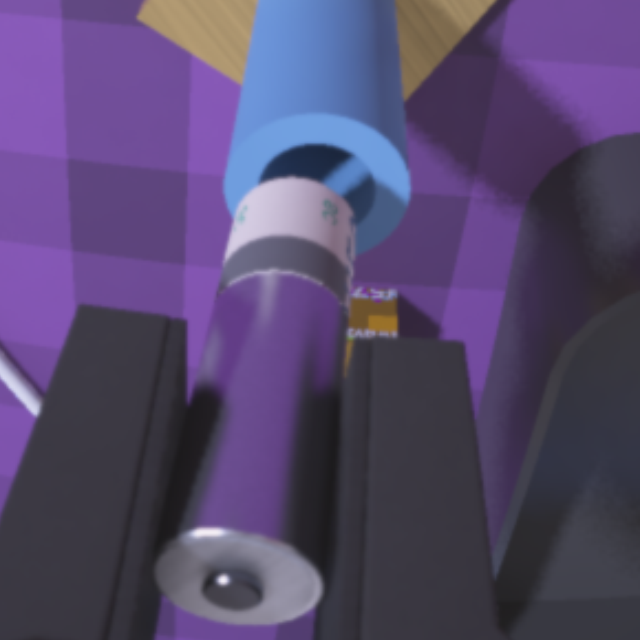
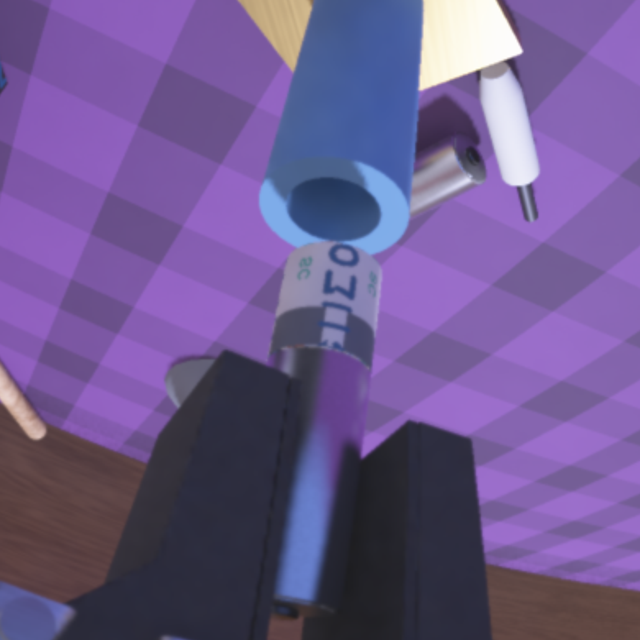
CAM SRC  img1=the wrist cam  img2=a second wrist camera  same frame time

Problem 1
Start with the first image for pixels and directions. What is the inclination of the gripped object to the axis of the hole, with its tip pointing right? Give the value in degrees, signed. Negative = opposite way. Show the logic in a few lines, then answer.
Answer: Tip at (295, 226)
50 mm back along its center line: (234, 584)
If it were straight, that would be at (258, 597)
The difference has a component of 24.8 px left
At about 12.47 px/mm, that's 24.8 / 12.47 = 2.0 mm
Its back end leans asin(2.0 / 50) = 2° that way, so its tip points right
So: +2

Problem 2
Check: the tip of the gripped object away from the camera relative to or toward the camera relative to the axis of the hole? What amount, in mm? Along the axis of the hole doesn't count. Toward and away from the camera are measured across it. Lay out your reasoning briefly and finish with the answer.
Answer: The first image: tip at (295, 226), hole at (316, 191)
The second image: tip at (334, 268), hole at (333, 211)
Let g be the gap along the axis, d the offset away from the first image's camera, and s the offset to the right in the first image
s ≈ -2.3 mm
In the first image it looks 4.2 mm out along the axis: 0.6 g + 0.8 d + 0.01 s = 4.2
In the second image it looks 8.4 mm out along the axis: 0.76 g - 0.62 d - 0.21 s = 8.4
Solving: g = 9.1 mm, d = -1.6 mm
So: toward, 1.6 mm

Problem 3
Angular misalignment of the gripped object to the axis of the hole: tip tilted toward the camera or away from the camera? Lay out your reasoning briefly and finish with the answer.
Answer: Tip at (295, 226)
50 mm back along its center line: (234, 584)
If it were straight, that would be at (258, 597)
The difference has a component of 10.1 px toward the camera
At about 5.92 px/mm, that's 10.1 / 5.92 = 1.7 mm
Its back end leans asin(1.7 / 50) = 2° that way, so its tip points away from the camera
So: away
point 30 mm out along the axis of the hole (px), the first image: (305, 364)
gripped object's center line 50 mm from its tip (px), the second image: (279, 607)
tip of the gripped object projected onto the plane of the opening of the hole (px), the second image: (342, 222)
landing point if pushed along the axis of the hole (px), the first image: (299, 180)

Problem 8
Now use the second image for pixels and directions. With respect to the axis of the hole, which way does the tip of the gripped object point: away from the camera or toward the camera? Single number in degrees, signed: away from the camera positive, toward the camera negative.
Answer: -3
